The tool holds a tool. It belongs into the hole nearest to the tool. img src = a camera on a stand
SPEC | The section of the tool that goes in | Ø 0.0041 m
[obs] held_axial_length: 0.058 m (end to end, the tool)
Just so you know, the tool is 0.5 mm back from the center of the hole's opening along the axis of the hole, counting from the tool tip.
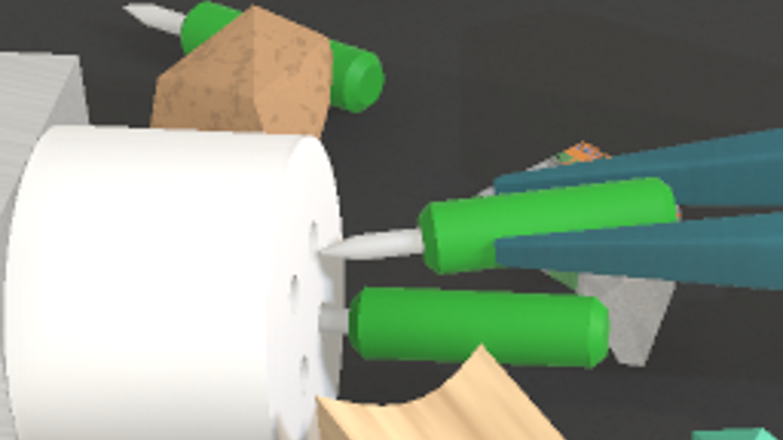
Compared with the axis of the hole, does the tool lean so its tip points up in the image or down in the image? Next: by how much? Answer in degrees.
9° down
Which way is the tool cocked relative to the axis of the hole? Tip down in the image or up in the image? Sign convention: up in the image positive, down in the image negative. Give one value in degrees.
-9
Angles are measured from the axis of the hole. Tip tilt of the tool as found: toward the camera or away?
As found, the tip is tilted 14° toward the camera.
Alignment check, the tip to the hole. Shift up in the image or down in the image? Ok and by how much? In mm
1.8 mm up
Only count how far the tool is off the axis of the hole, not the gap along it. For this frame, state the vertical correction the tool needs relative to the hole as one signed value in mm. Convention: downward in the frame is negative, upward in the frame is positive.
+1.8 mm
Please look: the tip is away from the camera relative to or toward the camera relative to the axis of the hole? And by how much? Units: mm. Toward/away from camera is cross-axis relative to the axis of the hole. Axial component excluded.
Hard to tell from this view: probably between 1.0 mm away and 11.0 mm away. A closer look or another angle would help.
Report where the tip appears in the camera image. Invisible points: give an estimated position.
(318, 252)
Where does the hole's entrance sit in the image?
(313, 241)
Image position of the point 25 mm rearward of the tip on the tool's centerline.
(474, 234)
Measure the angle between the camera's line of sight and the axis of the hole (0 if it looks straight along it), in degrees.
78
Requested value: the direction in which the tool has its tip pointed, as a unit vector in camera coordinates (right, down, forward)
[-0.95, 0.14, -0.29]
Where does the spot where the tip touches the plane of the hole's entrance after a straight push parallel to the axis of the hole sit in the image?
(315, 252)
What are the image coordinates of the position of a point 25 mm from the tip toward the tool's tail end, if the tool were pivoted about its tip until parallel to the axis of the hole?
(473, 259)
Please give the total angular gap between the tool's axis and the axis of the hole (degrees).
17
